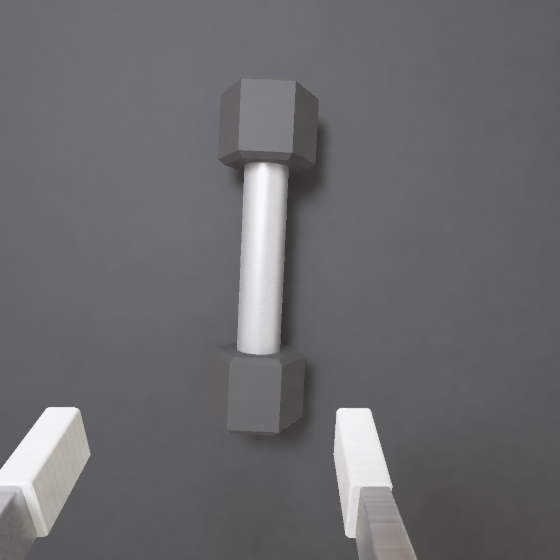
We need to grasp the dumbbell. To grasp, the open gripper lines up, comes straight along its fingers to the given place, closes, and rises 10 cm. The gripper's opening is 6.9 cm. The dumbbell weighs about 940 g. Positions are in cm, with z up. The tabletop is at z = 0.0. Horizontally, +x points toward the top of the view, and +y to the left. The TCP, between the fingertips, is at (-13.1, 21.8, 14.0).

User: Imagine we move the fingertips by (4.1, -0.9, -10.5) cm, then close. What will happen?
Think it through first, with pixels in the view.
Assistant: Open fingertips: (194, 270) and (326, 270)
Their height above the table: 3.5 cm
Way in: clear.
The fingers overlap it by 0.3 cm from their tips.
They meet a corner or a slope.
That's too steep for friction to hold.
Answer: It slips out of the fingers as they lift.
